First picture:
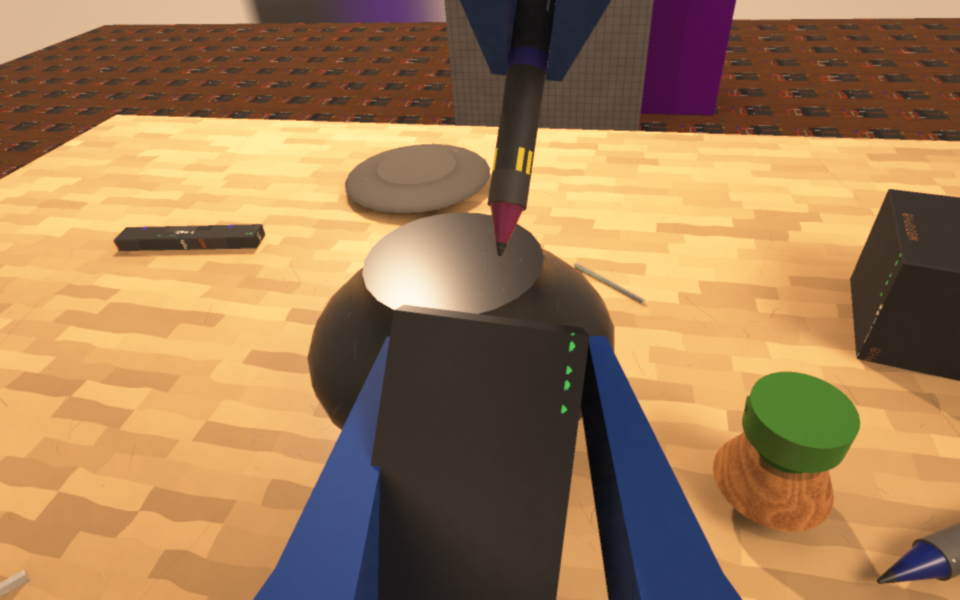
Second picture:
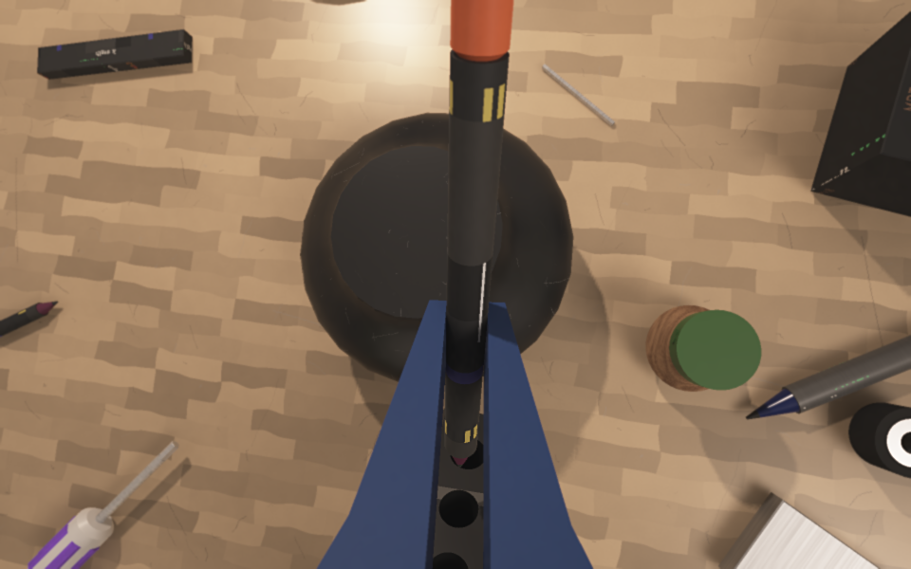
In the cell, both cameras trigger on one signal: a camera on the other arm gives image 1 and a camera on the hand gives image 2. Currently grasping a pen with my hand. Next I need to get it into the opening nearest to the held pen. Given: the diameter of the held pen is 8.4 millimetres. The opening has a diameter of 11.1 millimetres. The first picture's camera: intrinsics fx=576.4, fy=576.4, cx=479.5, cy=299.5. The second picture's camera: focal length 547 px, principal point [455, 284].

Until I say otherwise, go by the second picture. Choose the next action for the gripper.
Move the pen 4.5 mm closer to the camera. Then guide it straight in.
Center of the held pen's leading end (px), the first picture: [499, 255]
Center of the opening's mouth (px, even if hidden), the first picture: [490, 322]
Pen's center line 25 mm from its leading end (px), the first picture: [516, 139]
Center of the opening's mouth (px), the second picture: [458, 508]
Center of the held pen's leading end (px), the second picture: [459, 465]
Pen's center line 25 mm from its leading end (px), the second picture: [462, 409]
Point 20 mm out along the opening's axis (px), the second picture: [460, 469]
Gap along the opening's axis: 14.3 mm
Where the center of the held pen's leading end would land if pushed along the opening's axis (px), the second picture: [458, 493]
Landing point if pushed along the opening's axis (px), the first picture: [490, 323]
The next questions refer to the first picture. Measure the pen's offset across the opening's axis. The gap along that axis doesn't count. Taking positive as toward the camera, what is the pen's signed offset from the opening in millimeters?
-4.5 mm
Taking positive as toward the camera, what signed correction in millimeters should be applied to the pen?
+4.5 mm
